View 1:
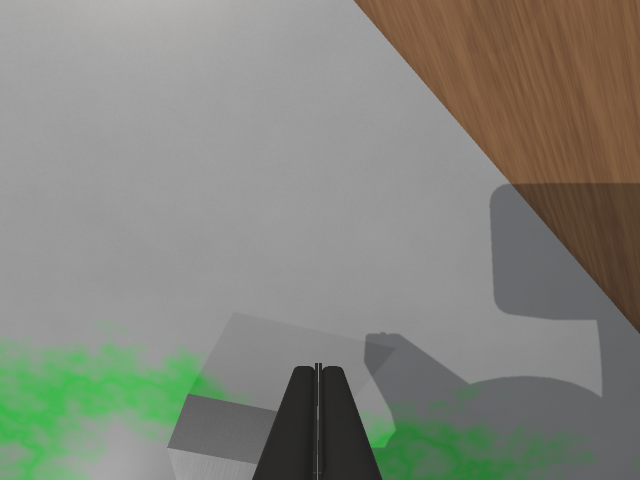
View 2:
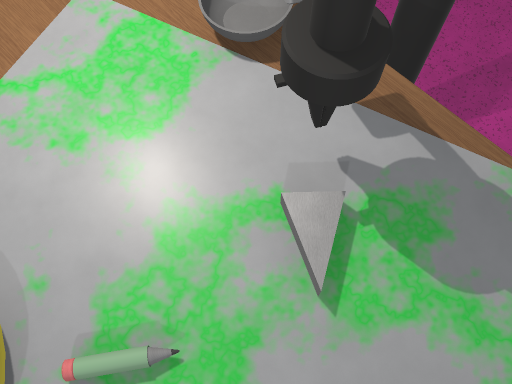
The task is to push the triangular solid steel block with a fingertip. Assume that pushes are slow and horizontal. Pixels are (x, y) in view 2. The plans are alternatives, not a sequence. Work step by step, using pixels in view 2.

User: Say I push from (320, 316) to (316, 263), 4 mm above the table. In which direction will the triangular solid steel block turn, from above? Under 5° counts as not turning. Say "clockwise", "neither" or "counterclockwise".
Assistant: Center of mass: (314, 227)
The line of the push goes through the center of mass.
That leaves almost no lever to turn it.
Answer: neither

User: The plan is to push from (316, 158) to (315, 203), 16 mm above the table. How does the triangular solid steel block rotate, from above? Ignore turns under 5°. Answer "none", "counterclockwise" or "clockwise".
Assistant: Center of mass: (314, 227)
The line of the push goes through the center of mass.
That leaves almost no lever to turn it.
Answer: none

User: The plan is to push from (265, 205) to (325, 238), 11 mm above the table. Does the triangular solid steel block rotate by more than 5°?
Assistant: Center of mass: (314, 227)
Looking along the push, its line passes 3 mm right of the center of mass.
That leaves almost no lever to turn it.
Answer: No
